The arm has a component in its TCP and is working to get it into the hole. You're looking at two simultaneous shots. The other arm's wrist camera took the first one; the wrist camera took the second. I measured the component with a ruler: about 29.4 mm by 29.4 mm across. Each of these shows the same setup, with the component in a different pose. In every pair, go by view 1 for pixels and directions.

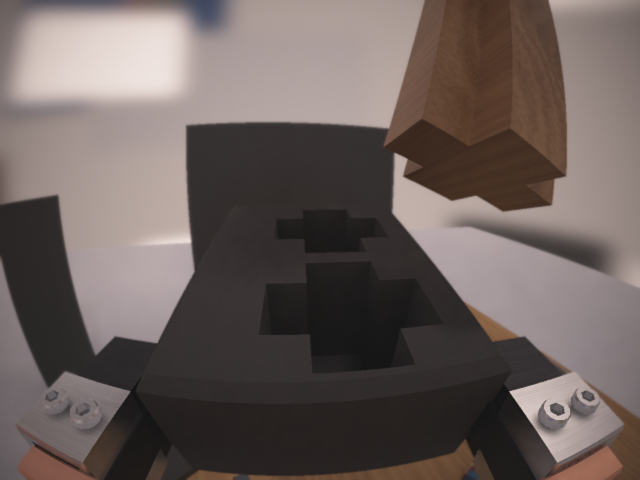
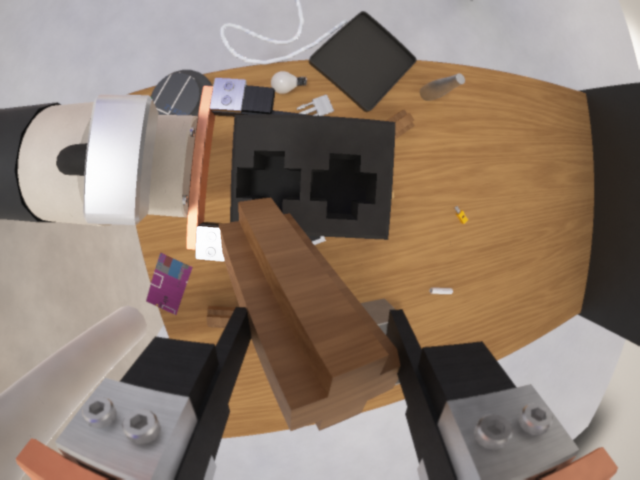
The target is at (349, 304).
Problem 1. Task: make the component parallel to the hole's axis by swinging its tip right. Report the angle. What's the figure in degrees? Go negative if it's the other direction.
+8
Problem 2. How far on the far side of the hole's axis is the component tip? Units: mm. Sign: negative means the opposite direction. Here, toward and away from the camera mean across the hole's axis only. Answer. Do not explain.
+8
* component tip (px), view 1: (473, 174)
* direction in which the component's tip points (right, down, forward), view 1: [-0.32, 0.94, -0.08]

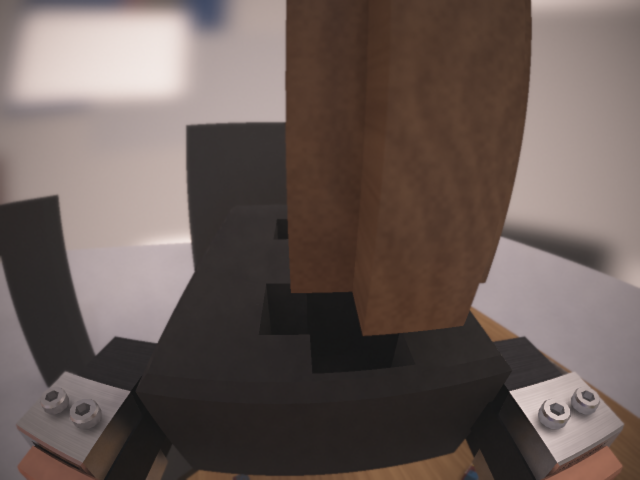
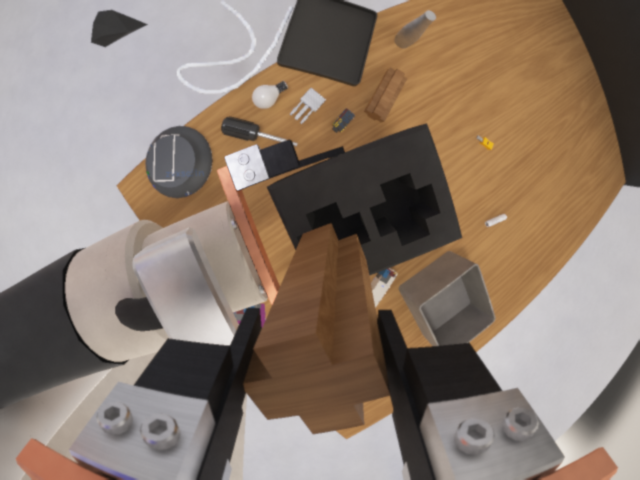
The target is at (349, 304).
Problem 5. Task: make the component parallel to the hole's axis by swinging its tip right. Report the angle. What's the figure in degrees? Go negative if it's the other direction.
+1
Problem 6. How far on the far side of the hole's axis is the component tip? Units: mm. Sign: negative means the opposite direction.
-3
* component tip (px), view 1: (387, 264)
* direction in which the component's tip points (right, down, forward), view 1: [-0.01, 0.88, 0.47]

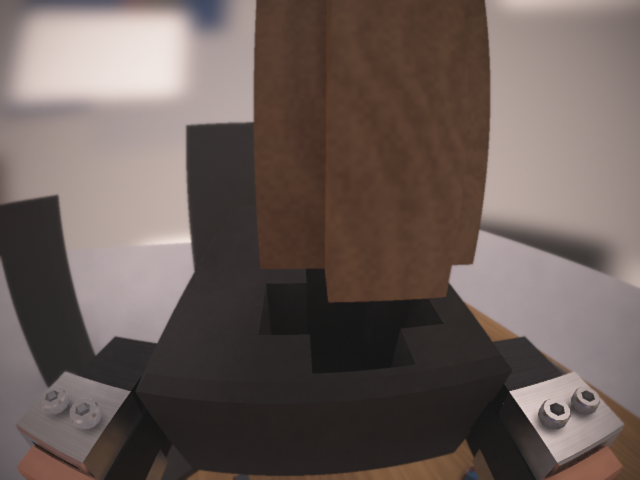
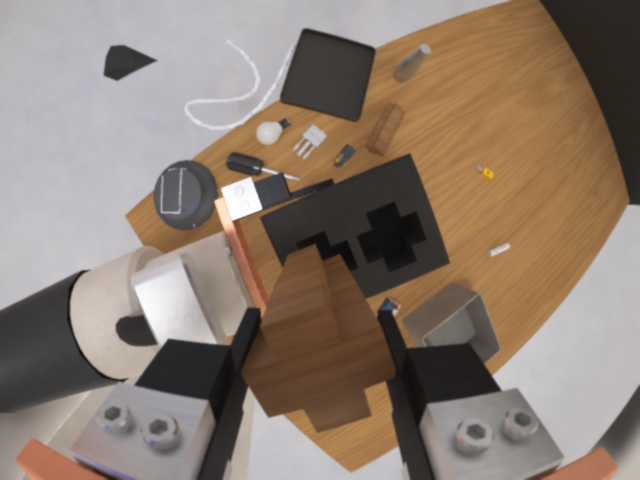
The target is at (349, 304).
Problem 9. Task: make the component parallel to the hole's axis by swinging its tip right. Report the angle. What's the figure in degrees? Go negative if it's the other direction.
-1
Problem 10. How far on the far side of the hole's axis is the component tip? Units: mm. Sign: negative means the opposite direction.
-4
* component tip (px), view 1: (366, 249)
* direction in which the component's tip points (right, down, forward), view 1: [0.00, 0.94, 0.33]

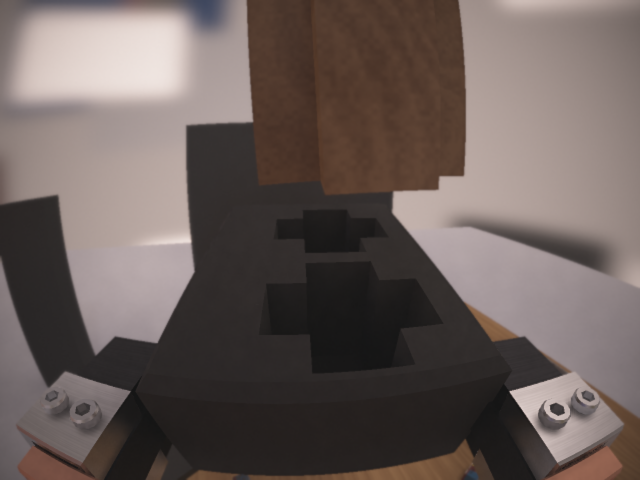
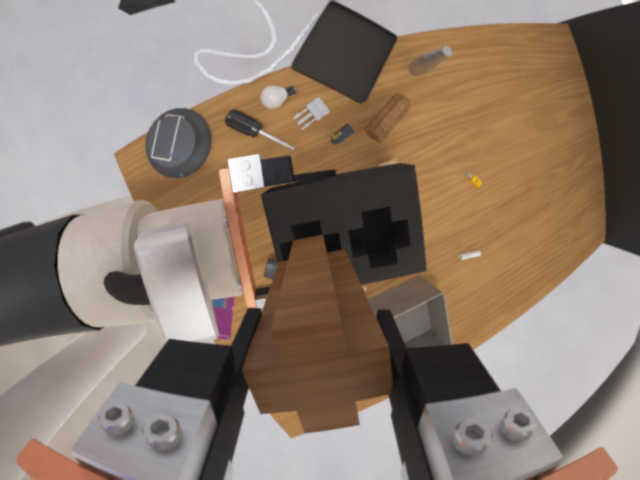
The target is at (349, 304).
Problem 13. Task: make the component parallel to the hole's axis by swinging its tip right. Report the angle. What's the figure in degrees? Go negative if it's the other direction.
-4
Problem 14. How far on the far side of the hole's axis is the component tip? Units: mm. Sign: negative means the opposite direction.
+2
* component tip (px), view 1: (359, 170)
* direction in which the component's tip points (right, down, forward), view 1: [0.05, 0.92, 0.38]
